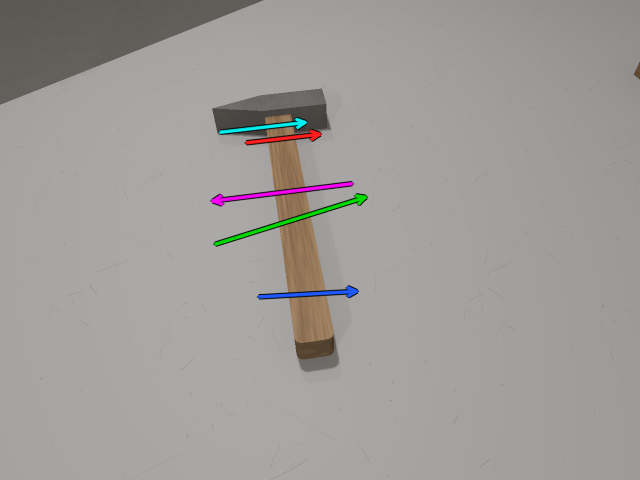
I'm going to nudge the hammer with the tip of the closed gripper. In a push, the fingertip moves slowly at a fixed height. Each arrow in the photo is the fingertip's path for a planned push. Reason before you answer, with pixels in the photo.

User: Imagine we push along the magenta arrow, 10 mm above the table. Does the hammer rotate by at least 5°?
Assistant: Center of mass: (282, 124)
Path: (351, 183) to (213, 200)
Looking along the push, its line passes 80 mm left of the center of mass.
Pushing on the left turns it clockwise.
Answer: Yes.
